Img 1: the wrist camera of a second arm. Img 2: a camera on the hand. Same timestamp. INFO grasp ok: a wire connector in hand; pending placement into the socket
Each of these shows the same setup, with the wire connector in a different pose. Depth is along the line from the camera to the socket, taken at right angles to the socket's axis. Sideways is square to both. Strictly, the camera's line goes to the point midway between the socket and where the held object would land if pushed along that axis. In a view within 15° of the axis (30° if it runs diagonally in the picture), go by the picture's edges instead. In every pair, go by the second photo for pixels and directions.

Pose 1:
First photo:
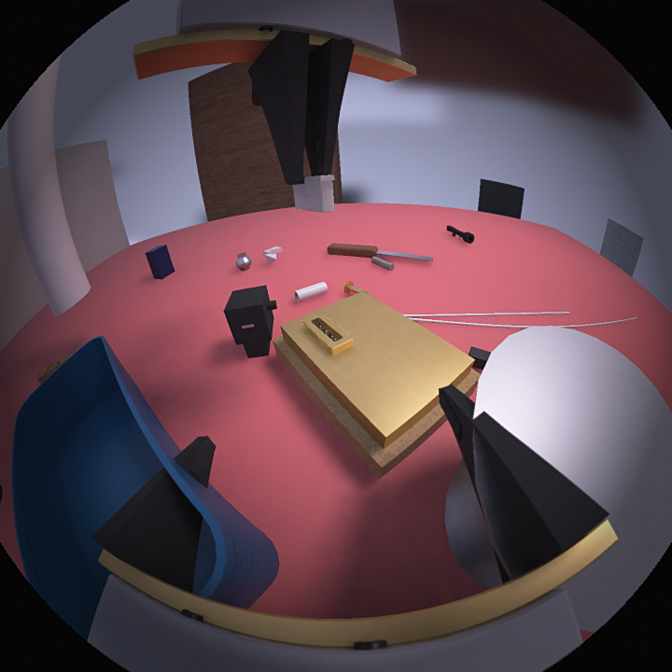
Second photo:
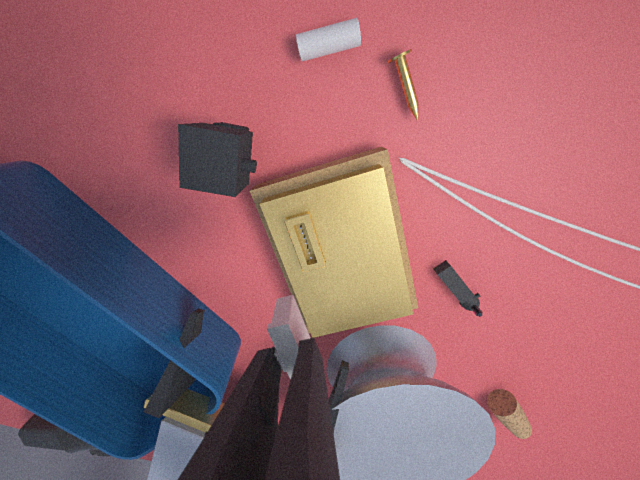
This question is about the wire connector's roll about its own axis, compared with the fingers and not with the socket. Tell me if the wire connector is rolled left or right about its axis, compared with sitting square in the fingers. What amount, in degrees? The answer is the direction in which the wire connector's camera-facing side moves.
0°

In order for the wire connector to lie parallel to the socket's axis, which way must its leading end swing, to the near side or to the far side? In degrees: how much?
0°

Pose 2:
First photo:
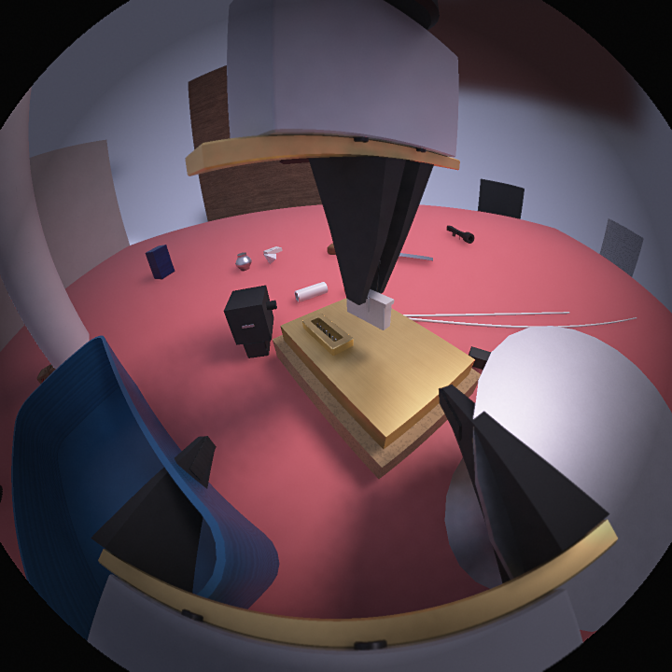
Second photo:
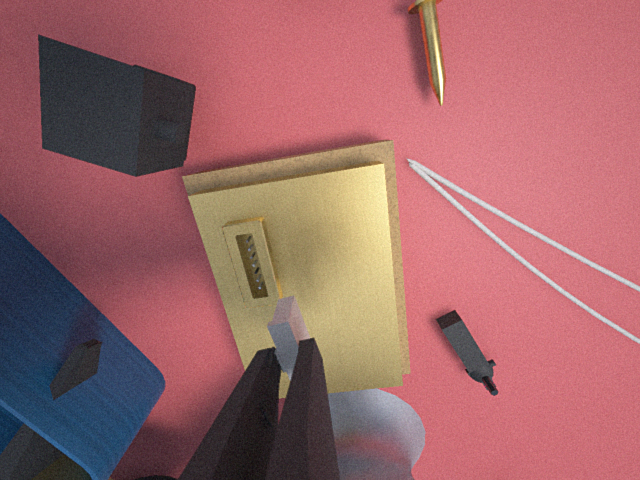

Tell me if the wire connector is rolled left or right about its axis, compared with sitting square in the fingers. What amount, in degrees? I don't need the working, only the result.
0°

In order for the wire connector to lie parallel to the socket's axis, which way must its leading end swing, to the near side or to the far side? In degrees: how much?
0°

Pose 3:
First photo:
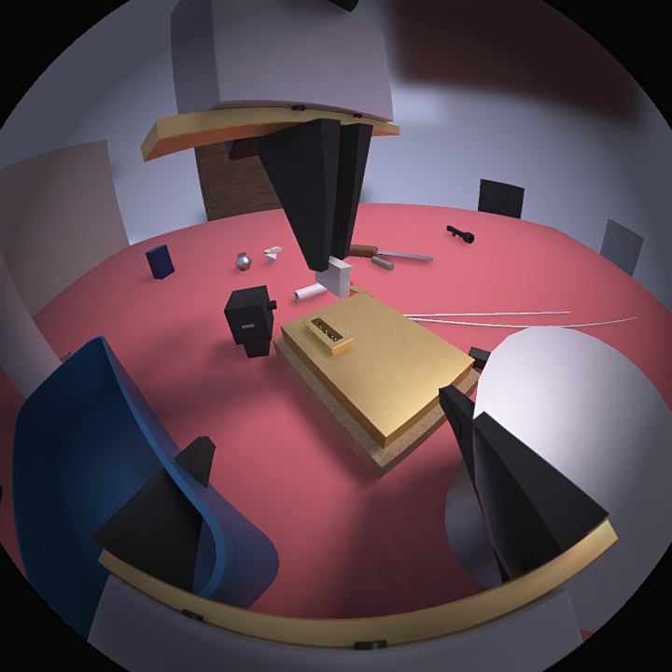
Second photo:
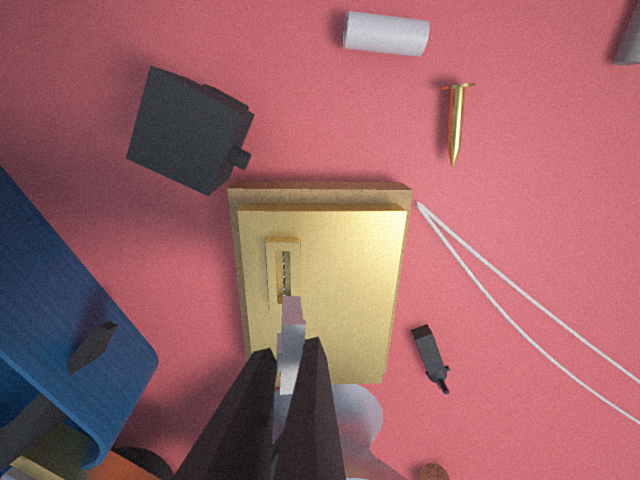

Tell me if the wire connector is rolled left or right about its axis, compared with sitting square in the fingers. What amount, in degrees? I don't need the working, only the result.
22° right

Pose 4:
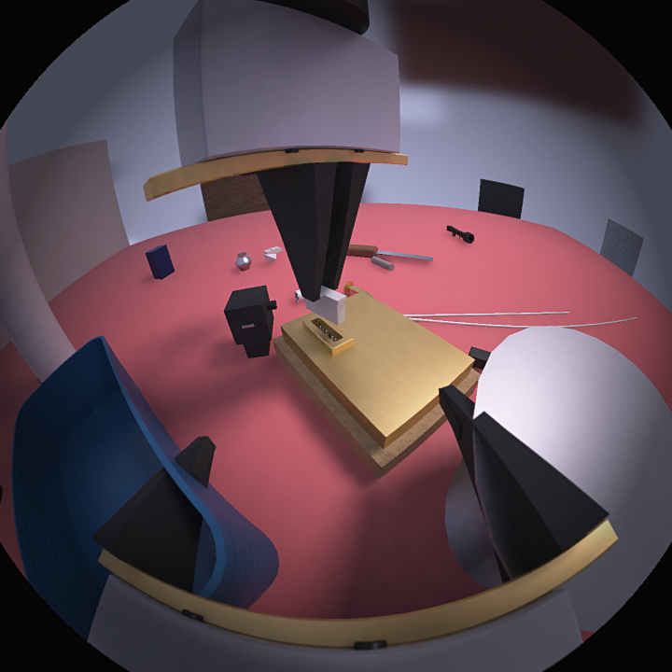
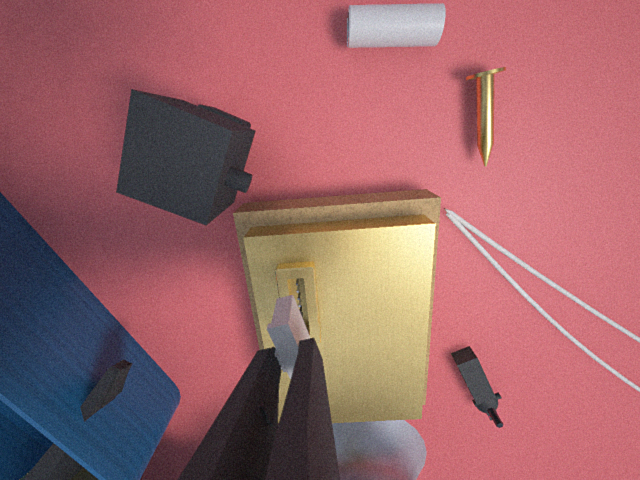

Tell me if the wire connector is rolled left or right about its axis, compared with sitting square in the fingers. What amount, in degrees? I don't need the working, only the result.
0°

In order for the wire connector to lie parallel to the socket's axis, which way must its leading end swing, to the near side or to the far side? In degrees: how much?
2° to the far side

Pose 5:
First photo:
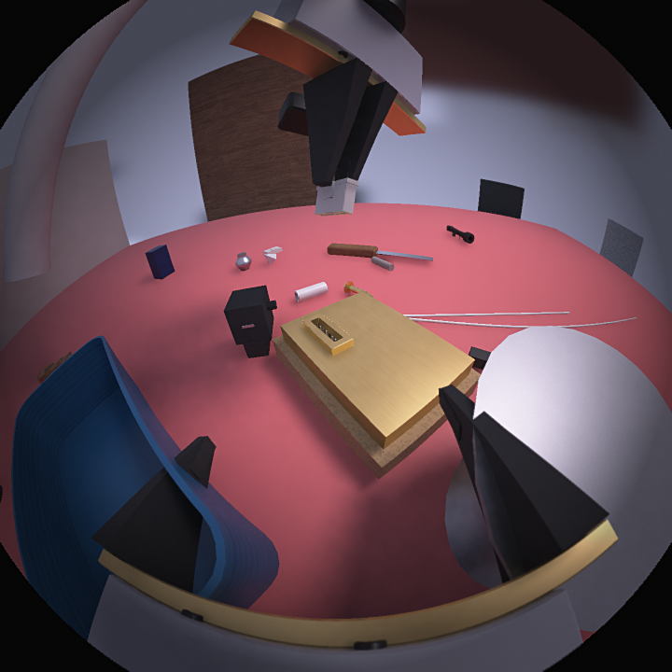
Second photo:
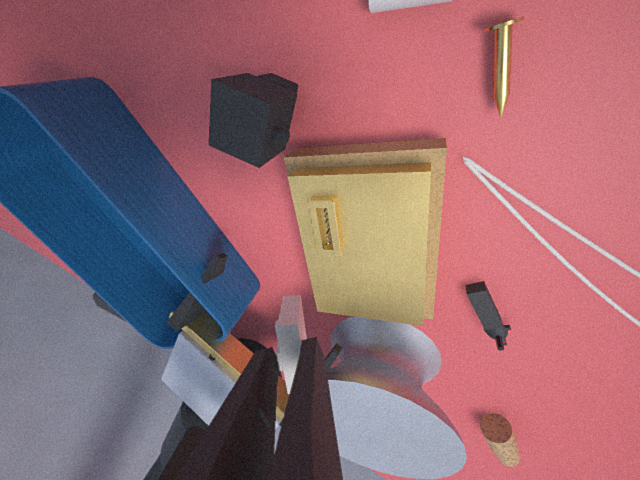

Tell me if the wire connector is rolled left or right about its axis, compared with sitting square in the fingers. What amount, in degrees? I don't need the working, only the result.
12° right

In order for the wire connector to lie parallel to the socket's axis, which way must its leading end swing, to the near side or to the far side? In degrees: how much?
18° to the near side

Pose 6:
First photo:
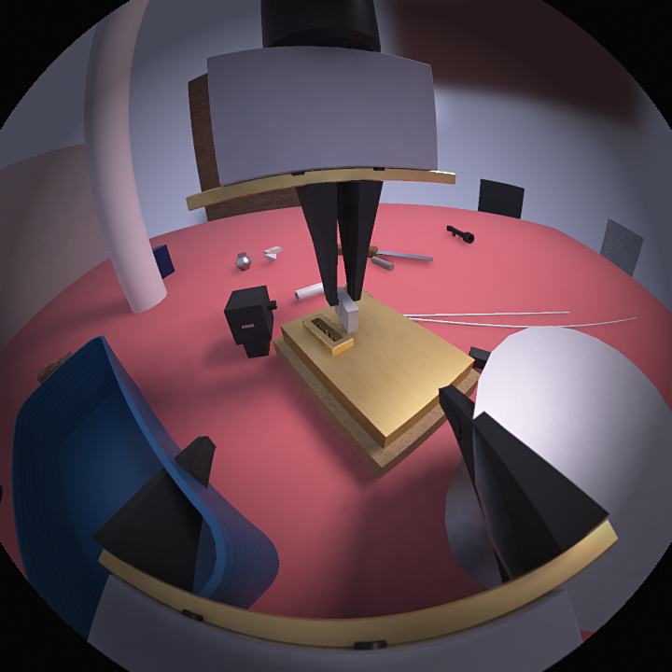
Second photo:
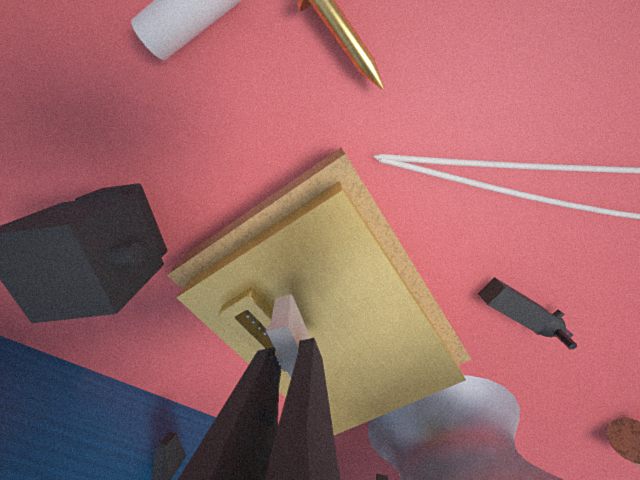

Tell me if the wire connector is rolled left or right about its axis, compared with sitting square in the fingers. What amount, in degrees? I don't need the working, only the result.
0°

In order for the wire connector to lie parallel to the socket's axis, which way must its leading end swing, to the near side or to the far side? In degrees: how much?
2° to the far side
